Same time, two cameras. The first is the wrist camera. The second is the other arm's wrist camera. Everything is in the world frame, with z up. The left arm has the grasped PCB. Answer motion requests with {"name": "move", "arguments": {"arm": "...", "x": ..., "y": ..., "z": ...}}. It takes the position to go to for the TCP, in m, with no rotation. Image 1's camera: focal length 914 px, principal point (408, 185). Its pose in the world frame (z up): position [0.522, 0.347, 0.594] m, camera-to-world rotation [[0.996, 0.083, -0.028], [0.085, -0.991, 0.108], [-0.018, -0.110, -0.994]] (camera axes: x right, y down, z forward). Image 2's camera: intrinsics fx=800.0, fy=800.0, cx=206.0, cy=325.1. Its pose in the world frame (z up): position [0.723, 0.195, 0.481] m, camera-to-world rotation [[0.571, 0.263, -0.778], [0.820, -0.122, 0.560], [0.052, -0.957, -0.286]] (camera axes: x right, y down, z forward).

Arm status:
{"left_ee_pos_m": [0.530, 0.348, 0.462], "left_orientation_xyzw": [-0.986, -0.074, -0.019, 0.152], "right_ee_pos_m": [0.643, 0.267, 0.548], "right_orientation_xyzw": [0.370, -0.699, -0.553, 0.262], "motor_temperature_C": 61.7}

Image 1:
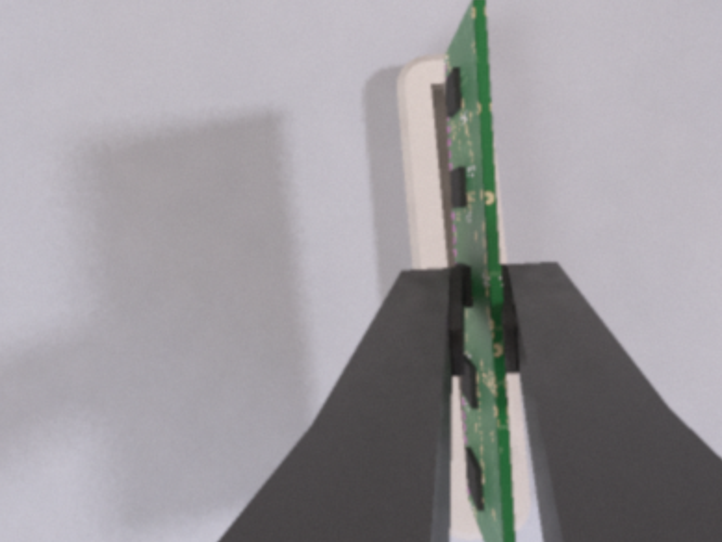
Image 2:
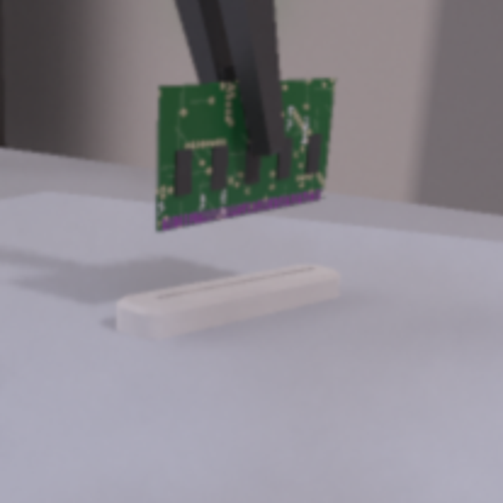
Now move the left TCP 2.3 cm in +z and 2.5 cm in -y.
{"name": "move", "arguments": {"arm": "left", "x": 0.530, "y": 0.323, "z": 0.485}}
